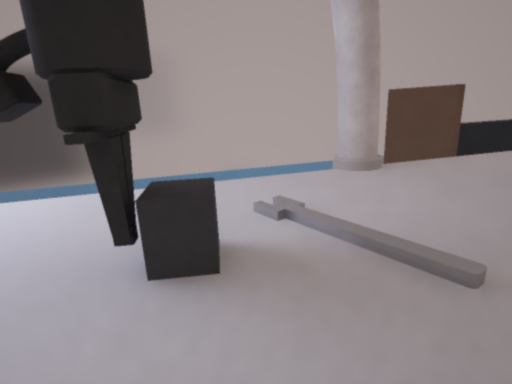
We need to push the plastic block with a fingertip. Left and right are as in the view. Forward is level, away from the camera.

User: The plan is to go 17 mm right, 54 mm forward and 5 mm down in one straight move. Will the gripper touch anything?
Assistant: Yes
